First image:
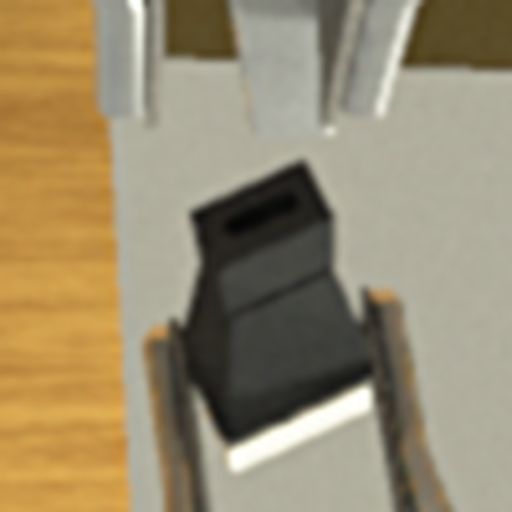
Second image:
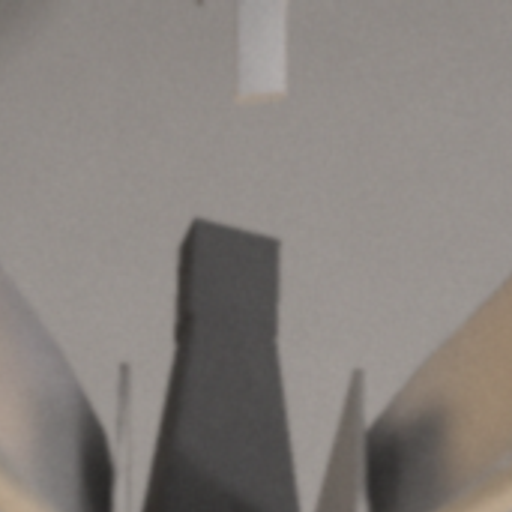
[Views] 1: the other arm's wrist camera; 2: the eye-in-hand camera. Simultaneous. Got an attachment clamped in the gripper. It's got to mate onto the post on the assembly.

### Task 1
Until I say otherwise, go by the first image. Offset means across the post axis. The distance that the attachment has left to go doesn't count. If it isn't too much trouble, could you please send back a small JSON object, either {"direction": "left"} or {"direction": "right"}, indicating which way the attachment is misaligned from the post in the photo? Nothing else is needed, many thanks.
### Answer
{"direction": "left"}
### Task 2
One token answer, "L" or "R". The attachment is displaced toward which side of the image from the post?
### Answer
L
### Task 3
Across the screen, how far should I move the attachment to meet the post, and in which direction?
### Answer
3 mm to the right
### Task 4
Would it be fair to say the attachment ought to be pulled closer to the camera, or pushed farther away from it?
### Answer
pulled
